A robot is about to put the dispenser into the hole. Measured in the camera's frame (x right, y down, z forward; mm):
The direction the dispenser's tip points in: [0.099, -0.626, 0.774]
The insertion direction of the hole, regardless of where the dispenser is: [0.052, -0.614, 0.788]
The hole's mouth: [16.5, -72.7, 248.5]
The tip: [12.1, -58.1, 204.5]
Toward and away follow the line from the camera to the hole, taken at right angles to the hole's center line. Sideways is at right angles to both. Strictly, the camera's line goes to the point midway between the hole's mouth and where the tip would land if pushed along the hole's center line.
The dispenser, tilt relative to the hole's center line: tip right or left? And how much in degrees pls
Right, 2.7°

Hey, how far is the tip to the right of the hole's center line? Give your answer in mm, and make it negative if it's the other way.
-2

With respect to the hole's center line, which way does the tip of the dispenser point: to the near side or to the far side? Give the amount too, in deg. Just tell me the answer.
Near side, 1.0°

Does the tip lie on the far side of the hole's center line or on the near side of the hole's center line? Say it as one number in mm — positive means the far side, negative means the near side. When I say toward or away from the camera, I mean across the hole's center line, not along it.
-16
